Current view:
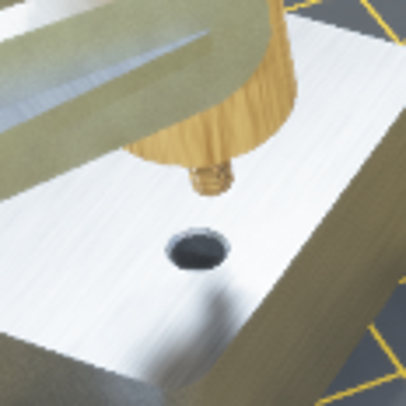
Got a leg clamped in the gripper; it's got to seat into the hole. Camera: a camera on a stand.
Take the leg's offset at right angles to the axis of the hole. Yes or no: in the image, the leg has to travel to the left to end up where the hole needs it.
Yes
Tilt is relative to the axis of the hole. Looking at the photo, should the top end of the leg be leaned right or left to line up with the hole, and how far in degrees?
Right, 4.0°
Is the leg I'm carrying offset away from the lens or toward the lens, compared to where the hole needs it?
It's offset away from the lens.
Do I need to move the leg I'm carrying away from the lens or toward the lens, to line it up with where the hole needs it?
I need to move it toward the lens.
